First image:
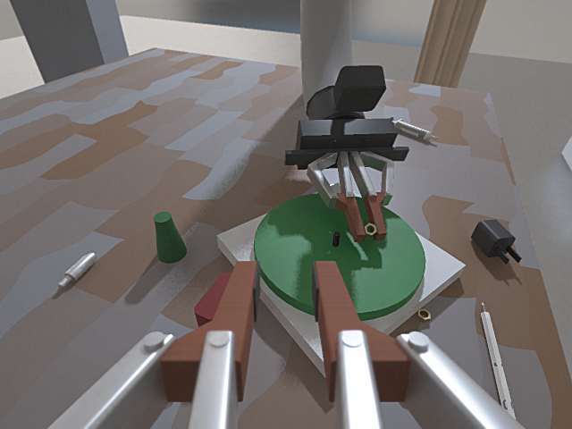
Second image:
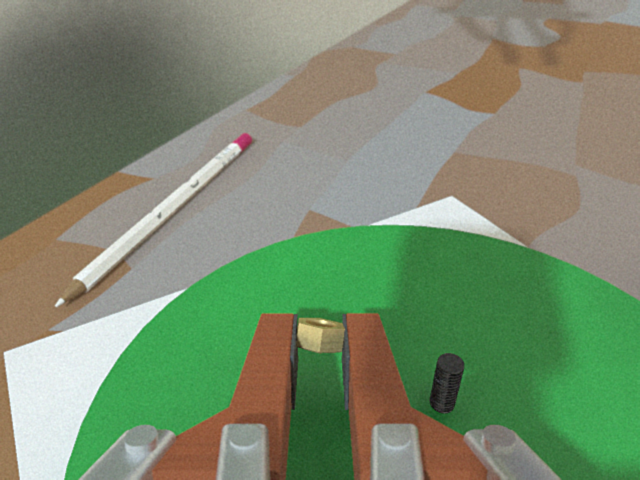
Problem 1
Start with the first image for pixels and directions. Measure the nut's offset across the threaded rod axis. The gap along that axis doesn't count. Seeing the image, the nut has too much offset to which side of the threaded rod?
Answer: The right
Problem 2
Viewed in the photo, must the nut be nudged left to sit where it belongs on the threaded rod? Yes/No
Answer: Yes
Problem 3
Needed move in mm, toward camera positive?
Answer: 9.4 mm
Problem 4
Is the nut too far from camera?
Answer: Yes
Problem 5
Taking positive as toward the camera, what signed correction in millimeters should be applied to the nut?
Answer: +9.4 mm
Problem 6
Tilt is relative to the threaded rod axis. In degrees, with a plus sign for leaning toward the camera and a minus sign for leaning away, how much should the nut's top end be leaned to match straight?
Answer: -34°
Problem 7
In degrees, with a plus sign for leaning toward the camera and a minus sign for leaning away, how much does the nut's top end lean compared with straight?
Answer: +34°
